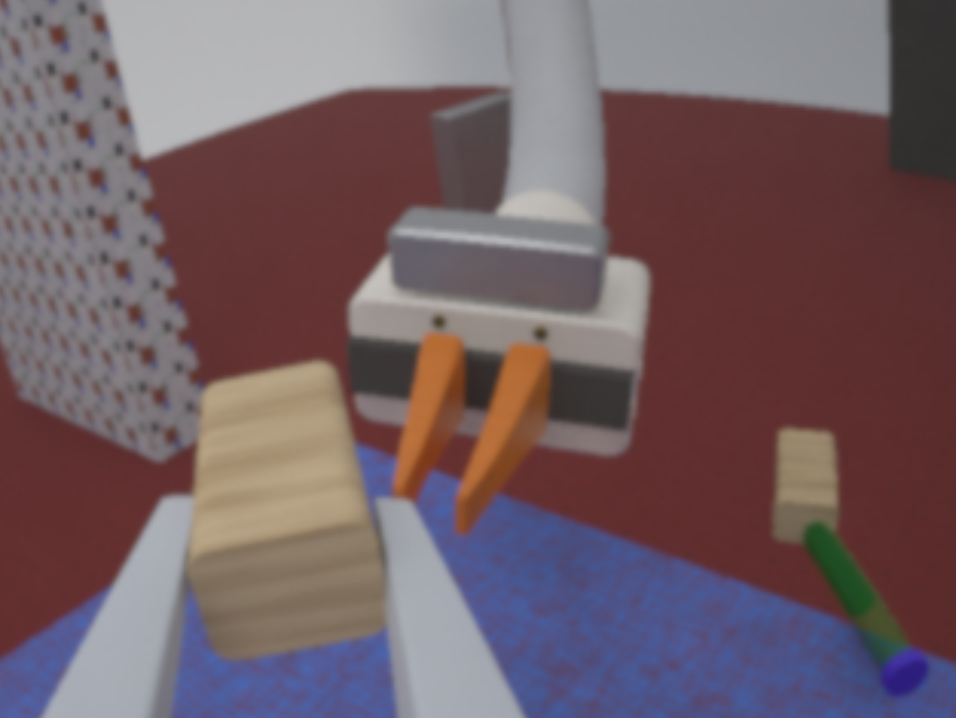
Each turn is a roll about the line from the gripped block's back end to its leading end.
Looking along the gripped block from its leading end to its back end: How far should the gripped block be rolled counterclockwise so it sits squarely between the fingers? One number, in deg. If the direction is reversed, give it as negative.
12
